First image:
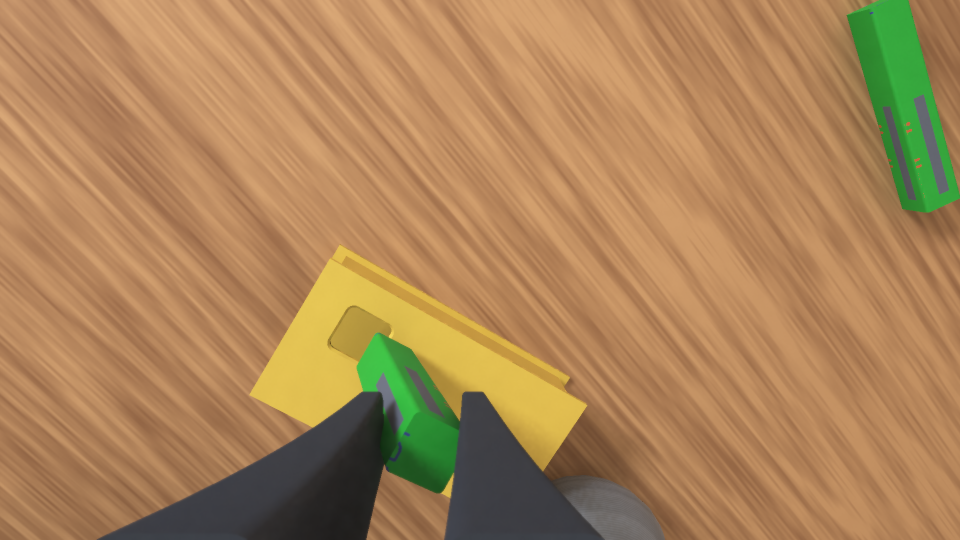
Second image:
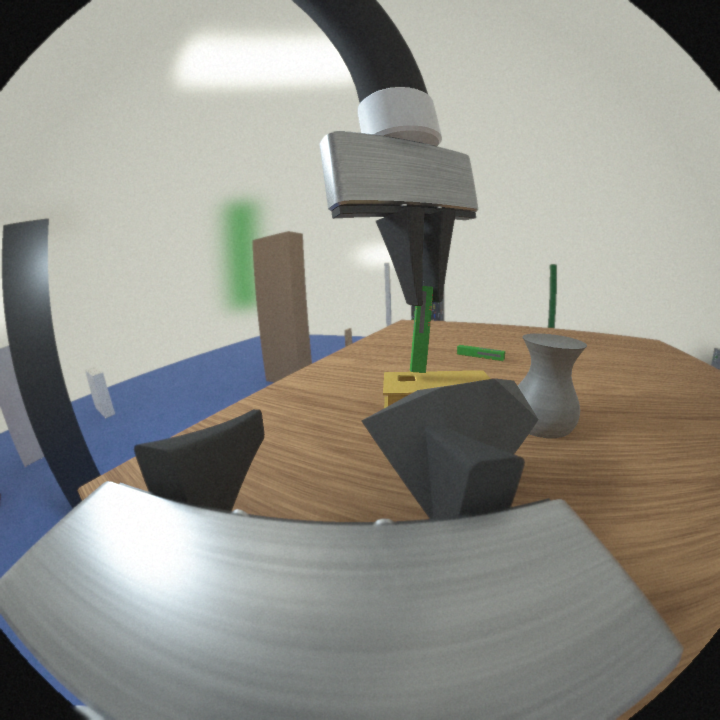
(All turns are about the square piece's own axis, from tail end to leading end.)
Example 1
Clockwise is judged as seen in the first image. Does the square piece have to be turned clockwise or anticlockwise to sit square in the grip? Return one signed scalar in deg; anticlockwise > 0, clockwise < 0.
+31
